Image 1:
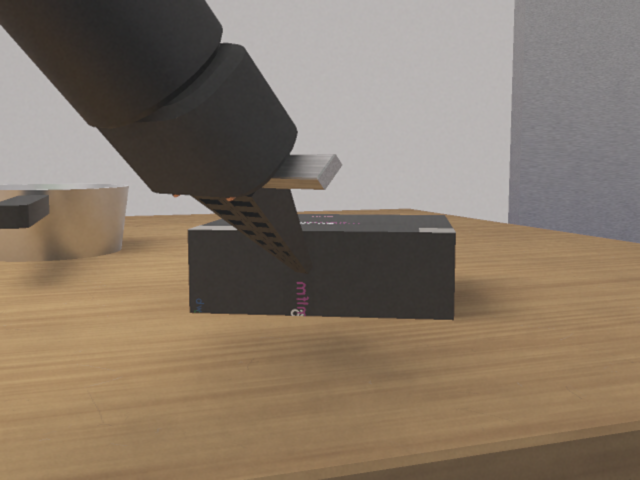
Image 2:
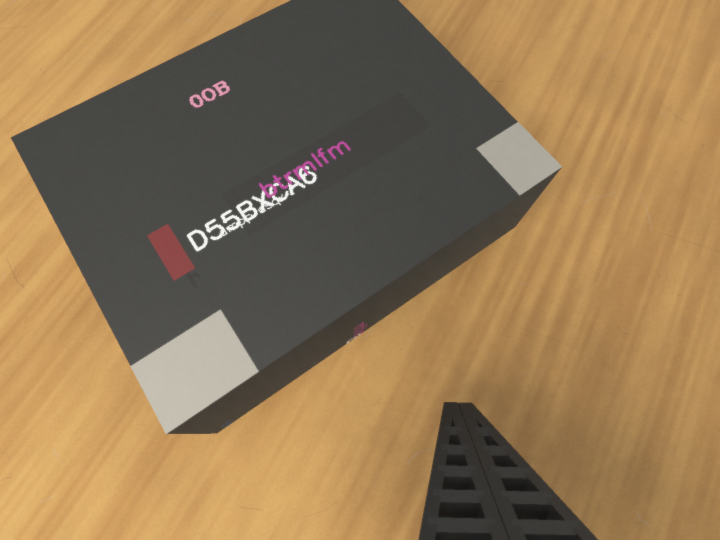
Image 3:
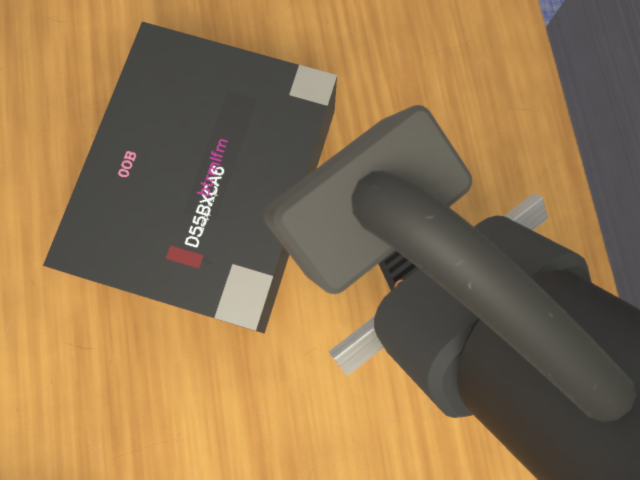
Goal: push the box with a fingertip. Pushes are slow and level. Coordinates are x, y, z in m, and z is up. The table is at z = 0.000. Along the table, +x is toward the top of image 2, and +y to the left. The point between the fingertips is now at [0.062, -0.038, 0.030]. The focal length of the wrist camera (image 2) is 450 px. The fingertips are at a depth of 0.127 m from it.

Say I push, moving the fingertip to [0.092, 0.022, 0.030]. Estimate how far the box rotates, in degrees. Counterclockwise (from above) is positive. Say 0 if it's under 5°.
-16

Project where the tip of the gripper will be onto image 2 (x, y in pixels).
[252, 302]

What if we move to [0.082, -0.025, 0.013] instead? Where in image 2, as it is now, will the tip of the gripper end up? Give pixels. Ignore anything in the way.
[404, 345]
